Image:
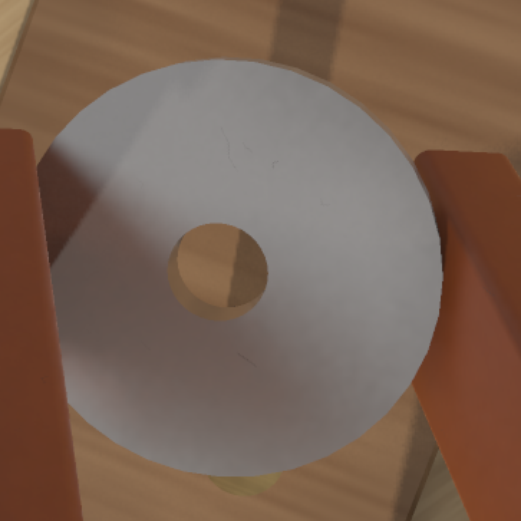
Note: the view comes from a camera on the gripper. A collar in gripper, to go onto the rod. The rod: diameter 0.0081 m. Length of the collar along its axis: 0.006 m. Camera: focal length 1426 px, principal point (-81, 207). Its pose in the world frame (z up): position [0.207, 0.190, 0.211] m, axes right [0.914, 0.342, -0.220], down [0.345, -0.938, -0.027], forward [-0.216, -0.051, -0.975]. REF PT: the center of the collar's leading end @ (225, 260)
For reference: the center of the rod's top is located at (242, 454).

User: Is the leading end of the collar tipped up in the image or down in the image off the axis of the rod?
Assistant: Up
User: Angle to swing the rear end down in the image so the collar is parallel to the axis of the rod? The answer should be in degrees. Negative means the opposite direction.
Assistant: -10
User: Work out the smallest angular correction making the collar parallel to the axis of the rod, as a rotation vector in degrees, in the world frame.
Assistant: [-11, 3, 0]
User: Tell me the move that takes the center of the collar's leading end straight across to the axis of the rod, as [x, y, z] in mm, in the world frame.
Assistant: [8.1, -17.4, 0.0]
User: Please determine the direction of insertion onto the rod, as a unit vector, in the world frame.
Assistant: [0.00, 0.00, -1.00]
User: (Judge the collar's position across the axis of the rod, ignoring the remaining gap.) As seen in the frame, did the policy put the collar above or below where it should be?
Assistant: Above
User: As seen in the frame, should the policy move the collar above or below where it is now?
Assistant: Below
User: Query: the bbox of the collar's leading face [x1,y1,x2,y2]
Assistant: [29, 57, 440, 456]
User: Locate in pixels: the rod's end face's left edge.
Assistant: (200, 453)
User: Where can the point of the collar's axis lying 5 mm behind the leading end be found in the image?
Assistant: (218, 270)
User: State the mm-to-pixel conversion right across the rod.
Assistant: 10.4
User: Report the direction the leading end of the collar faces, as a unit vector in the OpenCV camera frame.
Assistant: [0.32, -0.14, 0.94]
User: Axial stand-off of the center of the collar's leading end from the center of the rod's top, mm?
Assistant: Unclear from nearly end-on: about 3 to 18 mm. A look from the side would help.
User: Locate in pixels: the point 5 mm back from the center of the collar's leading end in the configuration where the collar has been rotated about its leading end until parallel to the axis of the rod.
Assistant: (224, 261)
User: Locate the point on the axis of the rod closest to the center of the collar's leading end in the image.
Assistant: (242, 468)
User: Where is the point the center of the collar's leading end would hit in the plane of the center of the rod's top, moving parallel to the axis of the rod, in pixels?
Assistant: (226, 259)
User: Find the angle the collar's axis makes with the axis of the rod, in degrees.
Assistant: 11°
